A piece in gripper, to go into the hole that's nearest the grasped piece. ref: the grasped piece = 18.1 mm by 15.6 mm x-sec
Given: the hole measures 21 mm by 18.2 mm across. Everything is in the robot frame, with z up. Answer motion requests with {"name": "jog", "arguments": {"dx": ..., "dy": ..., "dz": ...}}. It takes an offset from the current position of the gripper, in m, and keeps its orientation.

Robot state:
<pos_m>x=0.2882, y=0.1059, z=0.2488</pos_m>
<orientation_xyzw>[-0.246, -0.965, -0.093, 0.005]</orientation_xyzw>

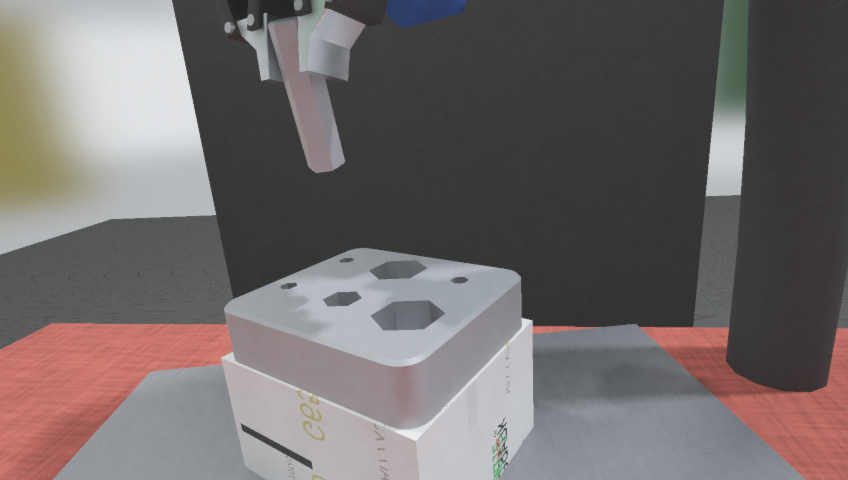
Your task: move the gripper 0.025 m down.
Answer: {"name": "jog", "arguments": {"dx": 0.0000, "dy": 0.0000, "dz": -0.0250}}
